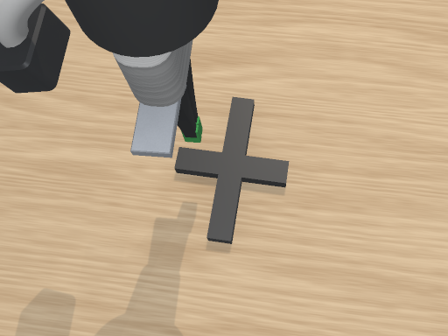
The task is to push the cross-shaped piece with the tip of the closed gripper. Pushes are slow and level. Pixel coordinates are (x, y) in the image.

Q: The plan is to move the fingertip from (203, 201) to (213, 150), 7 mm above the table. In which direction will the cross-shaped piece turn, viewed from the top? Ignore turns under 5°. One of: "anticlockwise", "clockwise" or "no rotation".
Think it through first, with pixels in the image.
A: In the image, it goes mostly up.
The center of mass is at (232, 167).
The push's line passes left of the center of mass.
Pushing up, left of the center of mass, turns it clockwise.
Answer: clockwise
